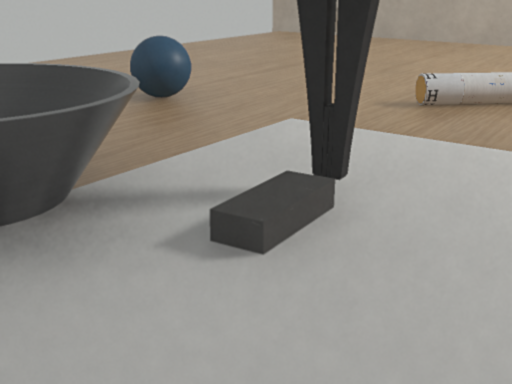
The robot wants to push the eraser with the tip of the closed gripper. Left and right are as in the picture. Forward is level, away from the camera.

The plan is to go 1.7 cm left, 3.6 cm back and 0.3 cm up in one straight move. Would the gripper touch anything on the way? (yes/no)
yes
